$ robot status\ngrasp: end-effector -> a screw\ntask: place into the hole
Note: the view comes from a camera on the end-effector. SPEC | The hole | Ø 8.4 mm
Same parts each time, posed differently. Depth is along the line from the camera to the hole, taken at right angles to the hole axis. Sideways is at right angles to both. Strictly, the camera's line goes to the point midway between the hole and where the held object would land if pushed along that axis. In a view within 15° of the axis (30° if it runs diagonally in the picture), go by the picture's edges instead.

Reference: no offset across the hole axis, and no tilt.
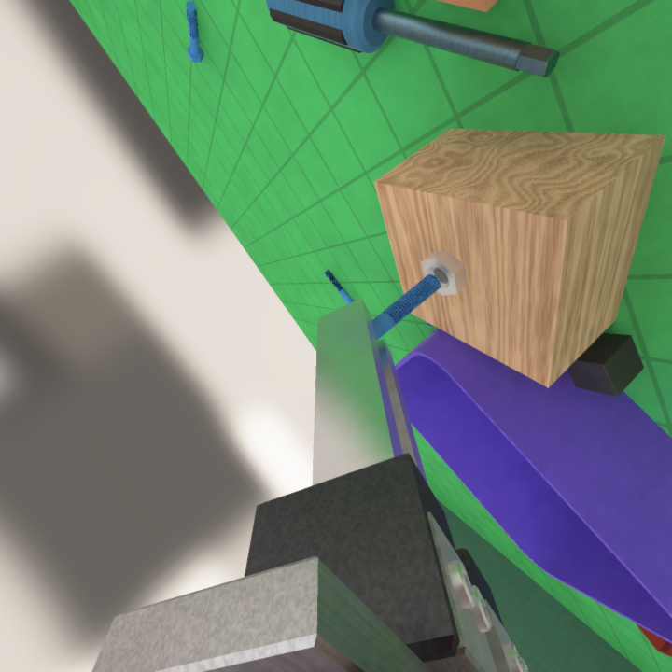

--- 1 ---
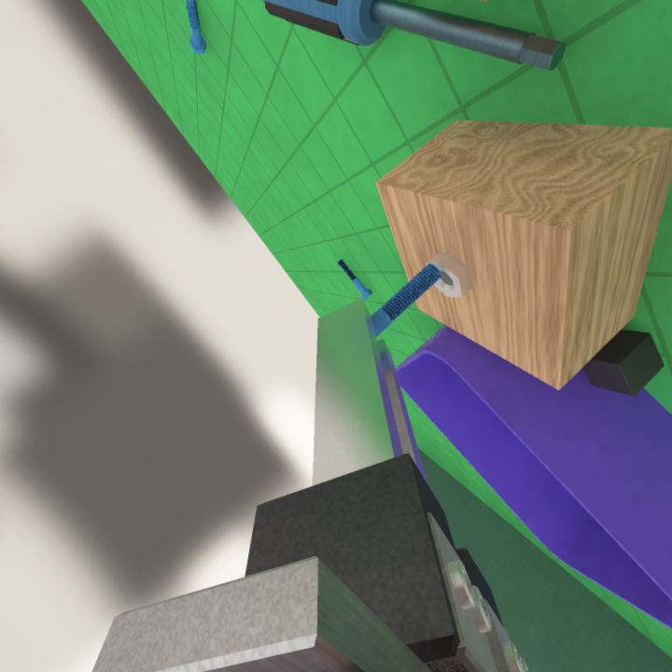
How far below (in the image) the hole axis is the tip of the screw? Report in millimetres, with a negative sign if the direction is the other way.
-5.4

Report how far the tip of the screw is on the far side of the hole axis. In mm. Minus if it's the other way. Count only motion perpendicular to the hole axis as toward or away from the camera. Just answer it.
-6.3

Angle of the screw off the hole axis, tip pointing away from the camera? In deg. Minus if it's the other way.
-7

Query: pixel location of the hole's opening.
(443, 280)

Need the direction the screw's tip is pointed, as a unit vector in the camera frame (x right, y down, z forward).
[0.74, -0.67, 0.02]

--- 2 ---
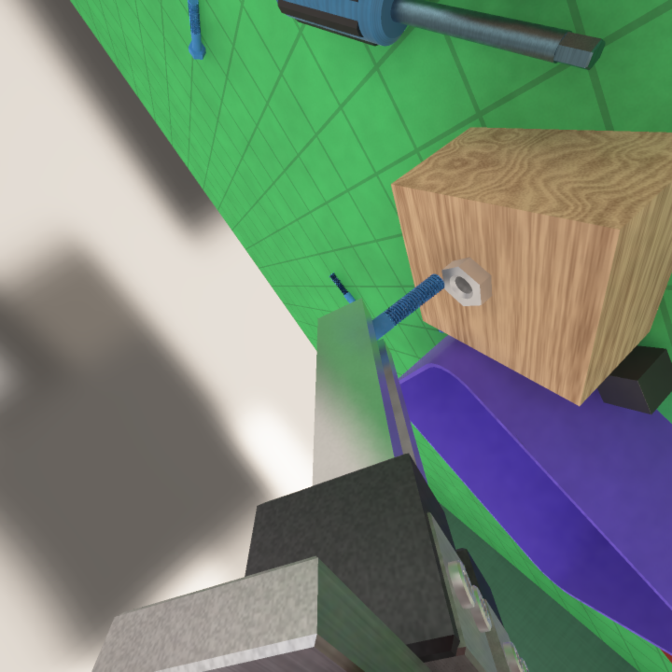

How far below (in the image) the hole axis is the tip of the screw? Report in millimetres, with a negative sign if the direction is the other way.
-7.9

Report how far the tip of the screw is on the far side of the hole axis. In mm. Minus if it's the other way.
6.0

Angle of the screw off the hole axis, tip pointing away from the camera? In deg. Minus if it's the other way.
-5

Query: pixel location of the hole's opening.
(461, 287)

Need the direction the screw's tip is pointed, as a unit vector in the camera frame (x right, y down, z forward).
[0.79, -0.60, 0.12]

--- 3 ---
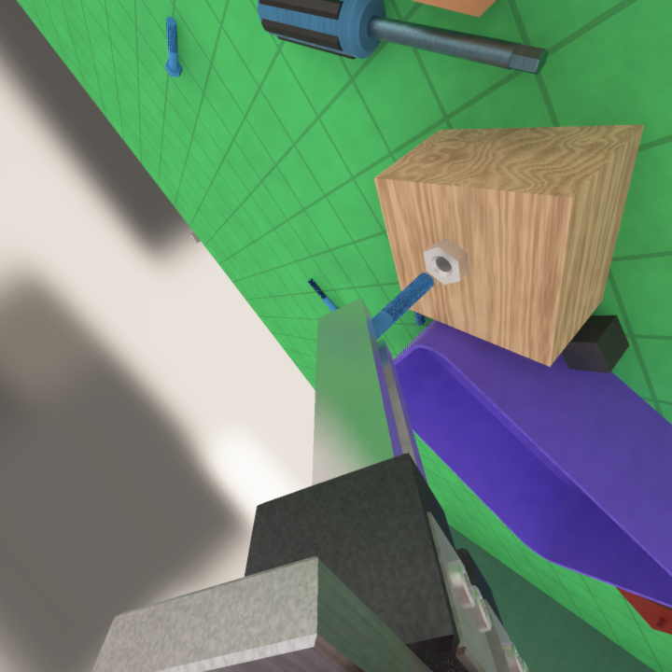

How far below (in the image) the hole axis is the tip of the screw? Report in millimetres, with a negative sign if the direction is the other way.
0.0

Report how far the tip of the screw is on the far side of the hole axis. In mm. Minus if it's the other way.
0.0

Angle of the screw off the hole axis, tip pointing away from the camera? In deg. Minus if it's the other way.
0

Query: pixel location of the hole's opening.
(441, 266)

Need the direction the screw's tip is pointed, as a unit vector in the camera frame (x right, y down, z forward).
[0.71, -0.63, 0.31]

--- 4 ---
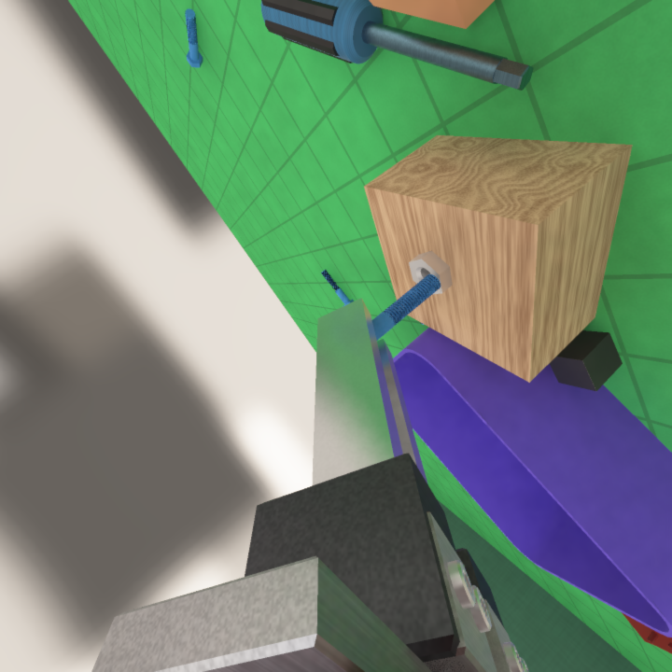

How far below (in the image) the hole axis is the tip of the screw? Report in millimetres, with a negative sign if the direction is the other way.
3.7

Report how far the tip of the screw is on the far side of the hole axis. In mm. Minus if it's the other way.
-8.0

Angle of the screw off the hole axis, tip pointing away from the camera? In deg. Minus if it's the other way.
0

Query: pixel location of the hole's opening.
(425, 277)

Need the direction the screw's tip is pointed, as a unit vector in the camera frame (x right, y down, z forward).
[0.76, -0.61, 0.22]

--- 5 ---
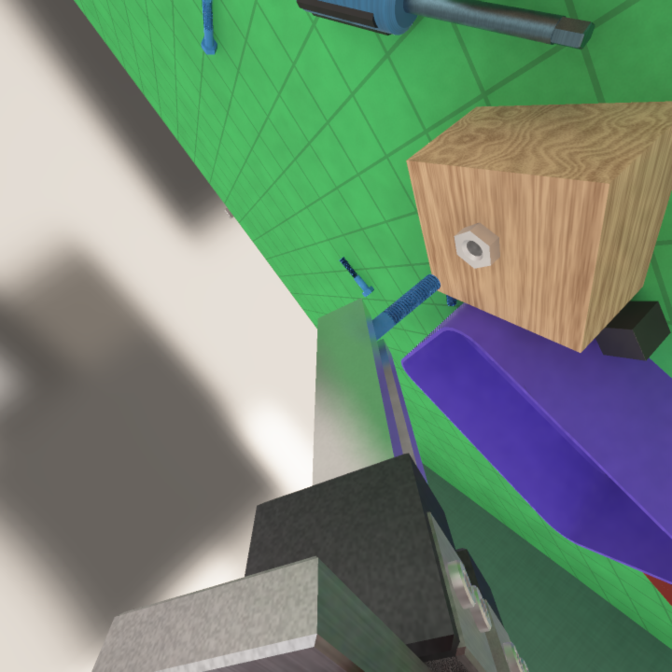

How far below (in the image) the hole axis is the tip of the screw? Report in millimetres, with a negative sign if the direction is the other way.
-1.0

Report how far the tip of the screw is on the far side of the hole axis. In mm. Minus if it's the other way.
-2.0

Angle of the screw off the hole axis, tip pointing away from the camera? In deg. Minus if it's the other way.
1

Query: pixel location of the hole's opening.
(472, 250)

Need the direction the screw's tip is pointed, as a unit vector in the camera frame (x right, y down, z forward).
[0.76, -0.61, 0.22]

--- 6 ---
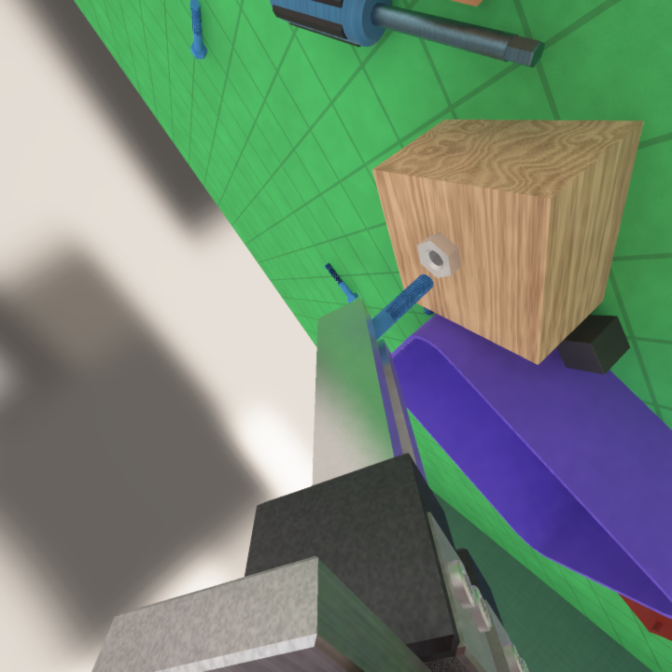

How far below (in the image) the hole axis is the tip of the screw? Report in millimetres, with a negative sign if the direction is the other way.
5.3

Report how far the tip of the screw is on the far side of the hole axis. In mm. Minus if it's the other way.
-1.0

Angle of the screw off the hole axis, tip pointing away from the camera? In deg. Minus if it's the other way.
7

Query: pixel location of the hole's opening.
(433, 260)

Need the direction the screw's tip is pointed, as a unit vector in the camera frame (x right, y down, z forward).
[0.71, -0.62, 0.34]

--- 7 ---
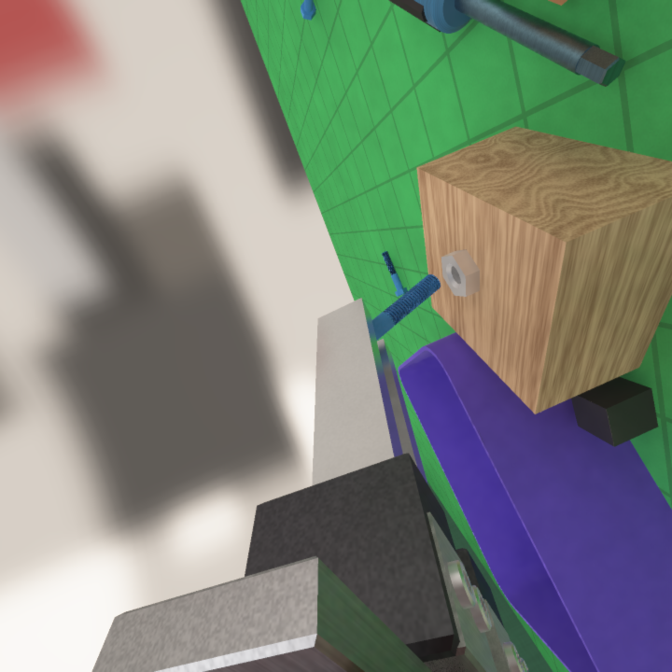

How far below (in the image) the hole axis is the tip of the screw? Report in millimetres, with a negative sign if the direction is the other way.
-1.3

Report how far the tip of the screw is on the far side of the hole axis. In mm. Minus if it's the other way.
1.0

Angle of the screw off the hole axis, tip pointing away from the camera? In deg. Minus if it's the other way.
11

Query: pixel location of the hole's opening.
(453, 276)

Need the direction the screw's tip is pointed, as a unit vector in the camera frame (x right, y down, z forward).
[0.76, -0.61, 0.22]
